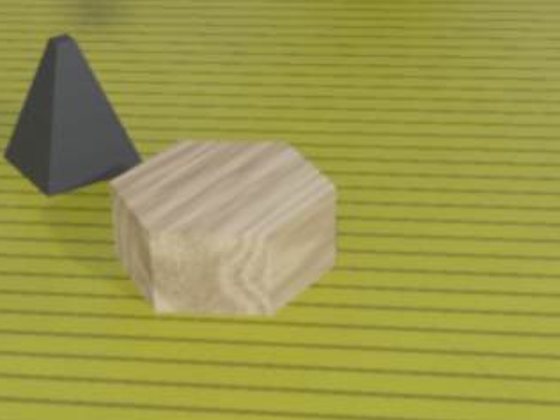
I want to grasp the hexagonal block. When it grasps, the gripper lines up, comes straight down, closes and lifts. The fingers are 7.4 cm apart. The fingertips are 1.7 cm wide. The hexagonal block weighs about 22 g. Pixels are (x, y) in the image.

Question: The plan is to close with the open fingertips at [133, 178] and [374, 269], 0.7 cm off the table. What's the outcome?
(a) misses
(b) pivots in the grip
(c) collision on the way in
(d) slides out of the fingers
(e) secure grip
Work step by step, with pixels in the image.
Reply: Way in: clear.
The fingers overlap it by 1.3 cm from their tips.
Width at the pads: 4.5 cm
Once gripped, the pads press on it head-on.
Weight: about 22 g
Center of mass: [223, 223], 0.8 cm horizontally from the middle of where it's gripped
The pads can hold that.
Answer: e
